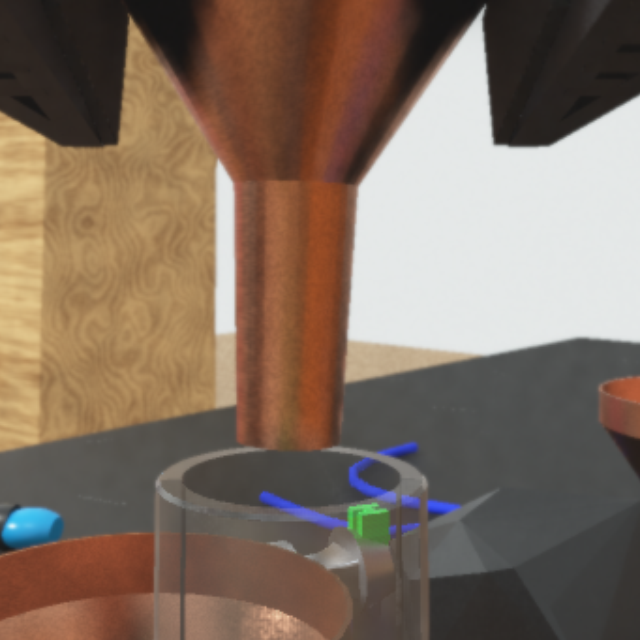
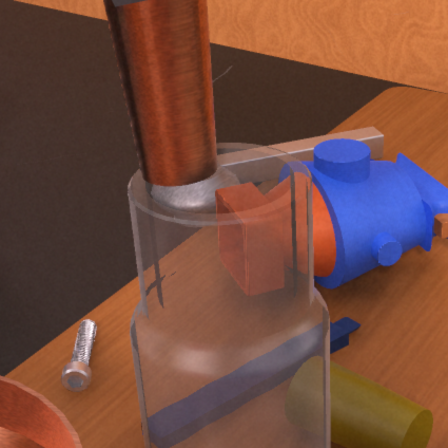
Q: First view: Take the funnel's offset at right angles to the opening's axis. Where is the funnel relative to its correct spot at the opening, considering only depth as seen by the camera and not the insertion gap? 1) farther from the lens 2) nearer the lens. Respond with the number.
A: 1
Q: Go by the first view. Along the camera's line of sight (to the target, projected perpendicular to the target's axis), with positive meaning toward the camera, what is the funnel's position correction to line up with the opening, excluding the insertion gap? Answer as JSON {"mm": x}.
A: {"mm": 5.3}
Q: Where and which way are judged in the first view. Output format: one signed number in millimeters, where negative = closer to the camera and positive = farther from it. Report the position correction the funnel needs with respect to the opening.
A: -5.3
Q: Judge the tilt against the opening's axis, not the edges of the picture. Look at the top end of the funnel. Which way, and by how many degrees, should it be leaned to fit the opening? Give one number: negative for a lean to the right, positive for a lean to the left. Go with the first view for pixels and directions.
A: +2°
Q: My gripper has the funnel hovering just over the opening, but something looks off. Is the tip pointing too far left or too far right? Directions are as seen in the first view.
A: Too far left.
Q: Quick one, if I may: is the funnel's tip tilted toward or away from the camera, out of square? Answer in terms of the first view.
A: Toward
